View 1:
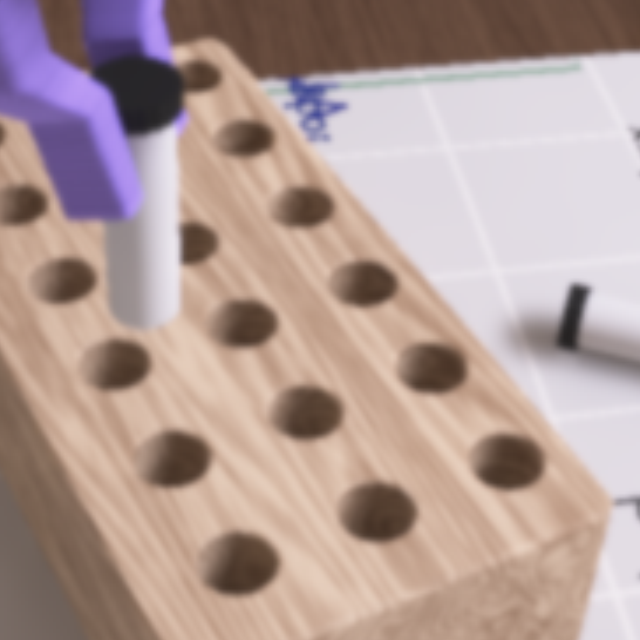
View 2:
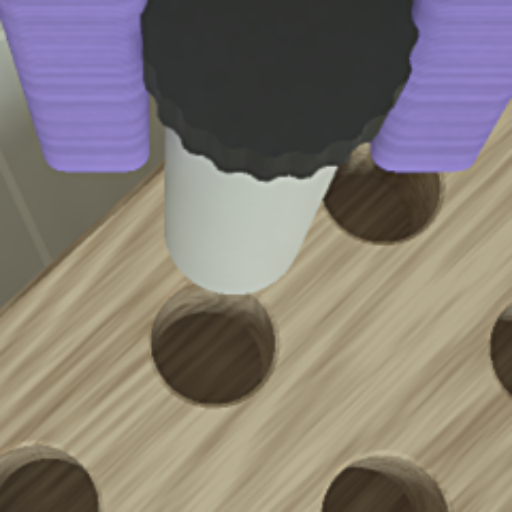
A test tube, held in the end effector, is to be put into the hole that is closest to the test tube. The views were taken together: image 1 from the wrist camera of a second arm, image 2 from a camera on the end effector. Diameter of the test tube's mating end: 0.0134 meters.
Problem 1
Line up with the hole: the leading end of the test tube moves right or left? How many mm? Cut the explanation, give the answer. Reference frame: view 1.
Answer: right, 4.3 mm
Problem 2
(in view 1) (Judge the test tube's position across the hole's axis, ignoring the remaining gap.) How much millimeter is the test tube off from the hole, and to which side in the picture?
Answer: 4.3 mm to the left
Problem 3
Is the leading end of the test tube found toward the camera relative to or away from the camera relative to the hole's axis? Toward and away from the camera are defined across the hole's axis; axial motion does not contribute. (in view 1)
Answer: away
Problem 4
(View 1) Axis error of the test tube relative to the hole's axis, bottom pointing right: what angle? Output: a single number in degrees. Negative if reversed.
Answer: 0
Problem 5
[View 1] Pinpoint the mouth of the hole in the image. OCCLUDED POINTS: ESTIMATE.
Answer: [171, 457]
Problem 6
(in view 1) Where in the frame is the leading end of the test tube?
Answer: [143, 308]
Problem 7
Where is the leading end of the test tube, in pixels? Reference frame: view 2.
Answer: [232, 229]
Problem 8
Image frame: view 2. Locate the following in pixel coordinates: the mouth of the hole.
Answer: [213, 341]
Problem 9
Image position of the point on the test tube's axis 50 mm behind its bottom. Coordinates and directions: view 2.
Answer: [278, 26]
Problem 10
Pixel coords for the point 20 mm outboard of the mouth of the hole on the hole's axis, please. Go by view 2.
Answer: [220, 311]
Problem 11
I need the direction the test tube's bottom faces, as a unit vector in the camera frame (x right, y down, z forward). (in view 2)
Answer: [0.00, 0.26, 0.97]
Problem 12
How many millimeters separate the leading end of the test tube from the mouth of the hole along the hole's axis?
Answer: 38.2 mm
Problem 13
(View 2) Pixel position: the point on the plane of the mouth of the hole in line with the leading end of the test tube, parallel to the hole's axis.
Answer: [215, 303]
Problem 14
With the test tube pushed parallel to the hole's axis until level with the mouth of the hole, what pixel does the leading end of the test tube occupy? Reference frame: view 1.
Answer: [149, 450]
